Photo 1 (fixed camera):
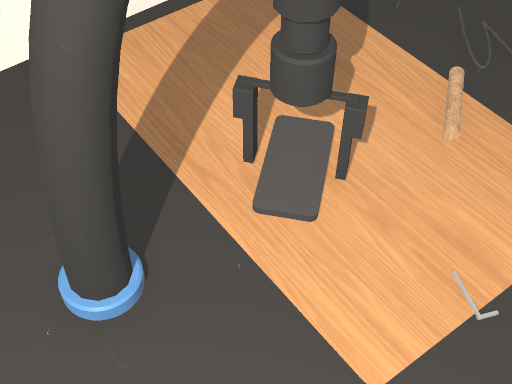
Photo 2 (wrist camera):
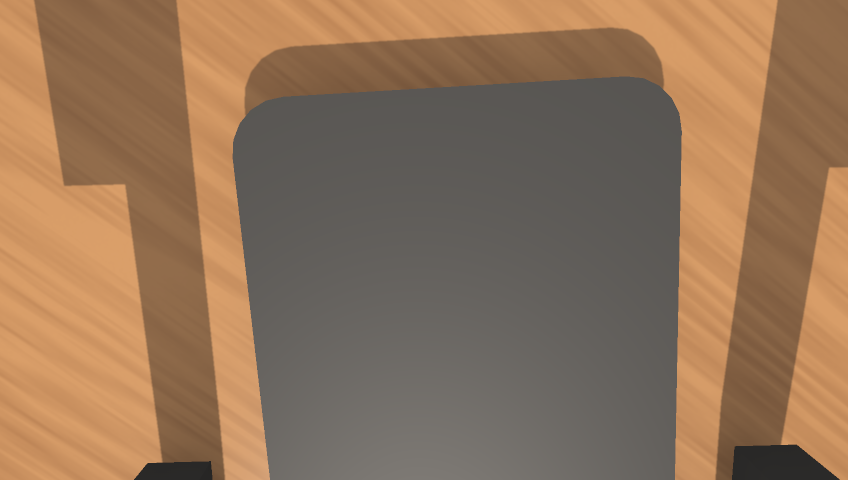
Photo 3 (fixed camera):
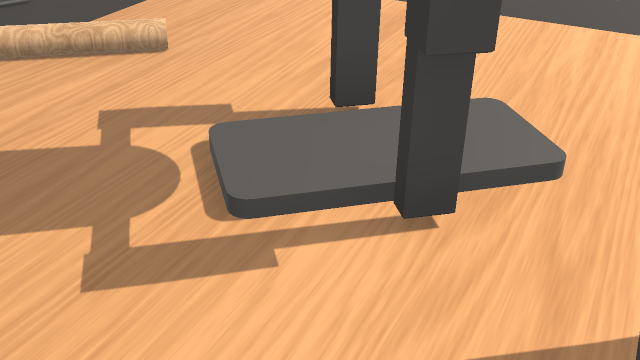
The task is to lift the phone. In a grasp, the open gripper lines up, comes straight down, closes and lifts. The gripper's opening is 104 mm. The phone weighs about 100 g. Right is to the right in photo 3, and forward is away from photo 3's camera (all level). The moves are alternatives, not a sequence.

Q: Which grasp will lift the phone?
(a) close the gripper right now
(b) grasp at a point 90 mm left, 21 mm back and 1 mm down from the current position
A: (a)
